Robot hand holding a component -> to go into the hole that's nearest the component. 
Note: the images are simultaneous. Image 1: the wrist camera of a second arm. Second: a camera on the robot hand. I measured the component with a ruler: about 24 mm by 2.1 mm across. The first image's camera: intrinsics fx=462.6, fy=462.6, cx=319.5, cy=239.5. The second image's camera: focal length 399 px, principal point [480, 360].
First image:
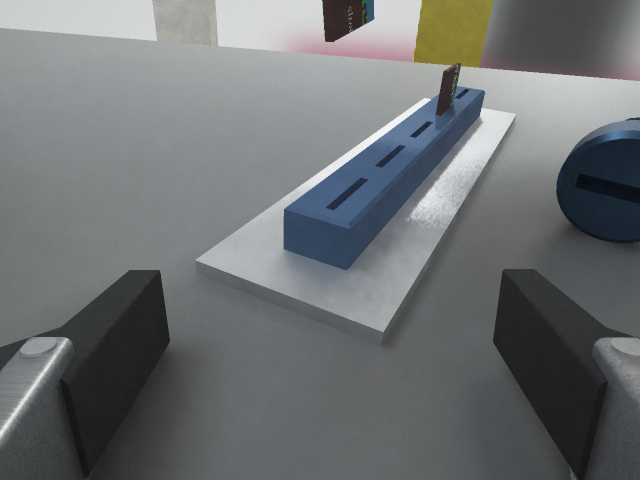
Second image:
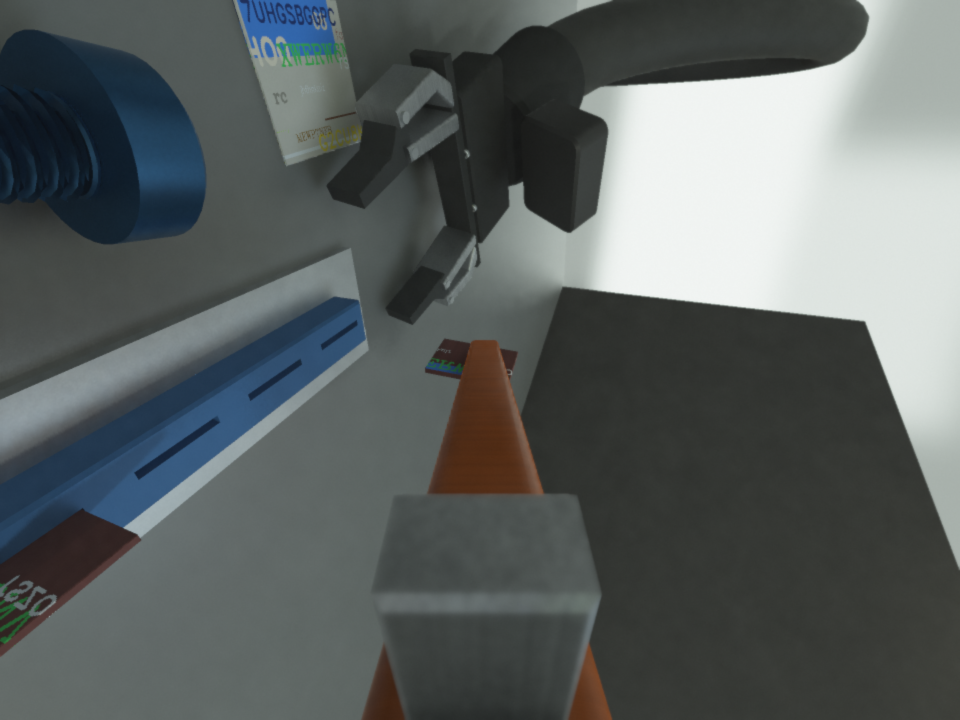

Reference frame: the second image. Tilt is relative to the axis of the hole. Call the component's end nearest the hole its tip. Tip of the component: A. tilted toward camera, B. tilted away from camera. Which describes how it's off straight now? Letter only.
A

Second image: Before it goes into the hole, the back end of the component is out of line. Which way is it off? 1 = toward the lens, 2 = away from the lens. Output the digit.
2

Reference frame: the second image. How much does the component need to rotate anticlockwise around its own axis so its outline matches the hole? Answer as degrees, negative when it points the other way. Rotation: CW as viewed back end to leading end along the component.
0

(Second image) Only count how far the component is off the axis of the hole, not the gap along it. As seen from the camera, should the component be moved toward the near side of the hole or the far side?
near

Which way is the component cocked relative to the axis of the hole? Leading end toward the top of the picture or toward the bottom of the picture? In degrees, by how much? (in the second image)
0°
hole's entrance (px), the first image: [348, 192]
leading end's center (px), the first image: [351, 30]
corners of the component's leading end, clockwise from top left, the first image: [325, 42], [366, 19], [374, 19], [333, 42]
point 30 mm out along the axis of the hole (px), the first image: [357, 88]
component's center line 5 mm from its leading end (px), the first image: [350, 7]
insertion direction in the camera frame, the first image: [-0.05, 0.85, 0.52]
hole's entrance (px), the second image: [340, 334]
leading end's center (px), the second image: [434, 354]
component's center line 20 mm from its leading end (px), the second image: [483, 363]
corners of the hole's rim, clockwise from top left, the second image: [320, 344], [356, 319], [357, 325], [322, 350]
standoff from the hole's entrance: 44 mm
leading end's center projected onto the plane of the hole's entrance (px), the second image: [343, 337]
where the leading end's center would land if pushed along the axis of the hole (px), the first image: [338, 192]
